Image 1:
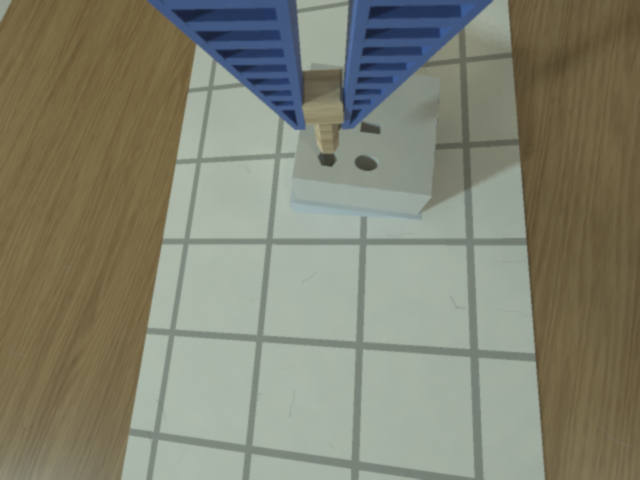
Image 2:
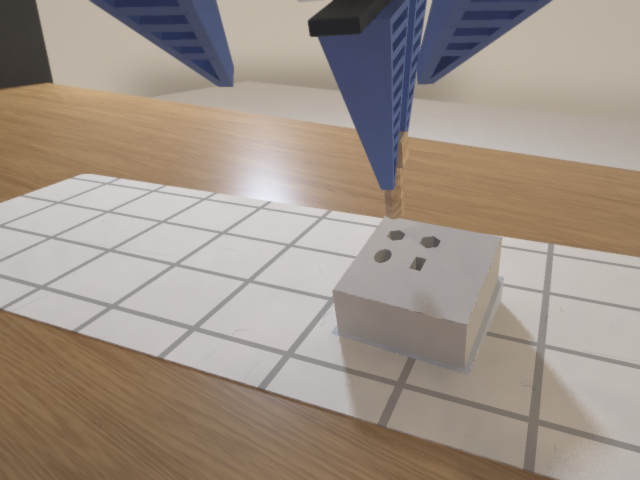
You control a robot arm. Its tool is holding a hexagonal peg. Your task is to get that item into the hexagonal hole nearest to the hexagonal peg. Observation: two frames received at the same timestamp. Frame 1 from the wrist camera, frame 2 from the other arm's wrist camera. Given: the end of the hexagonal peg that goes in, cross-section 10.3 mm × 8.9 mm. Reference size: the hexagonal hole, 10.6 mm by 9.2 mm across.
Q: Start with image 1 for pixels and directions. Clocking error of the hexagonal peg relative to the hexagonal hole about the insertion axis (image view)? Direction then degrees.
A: CCW 8 deg
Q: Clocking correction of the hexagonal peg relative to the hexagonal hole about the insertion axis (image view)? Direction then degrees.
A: CW 8 deg
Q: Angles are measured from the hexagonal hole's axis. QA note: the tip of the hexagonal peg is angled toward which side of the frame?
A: Right
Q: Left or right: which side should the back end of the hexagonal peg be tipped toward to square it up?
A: Right
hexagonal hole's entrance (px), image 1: x=327, y=157
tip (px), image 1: x=328, y=144
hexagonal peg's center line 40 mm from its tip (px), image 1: x=323, y=95
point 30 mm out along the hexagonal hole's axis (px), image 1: x=328, y=126
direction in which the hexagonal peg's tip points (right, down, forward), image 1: [0.07, 0.20, 0.98]
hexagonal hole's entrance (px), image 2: x=396, y=235
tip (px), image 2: x=395, y=214
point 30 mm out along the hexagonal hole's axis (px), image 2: x=394, y=189
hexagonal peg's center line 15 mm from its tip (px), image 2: x=393, y=190
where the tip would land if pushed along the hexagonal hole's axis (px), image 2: x=395, y=235
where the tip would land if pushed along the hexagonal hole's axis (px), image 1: x=327, y=158
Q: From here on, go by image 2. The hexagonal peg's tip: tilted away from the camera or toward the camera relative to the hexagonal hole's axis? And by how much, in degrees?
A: toward, 4°
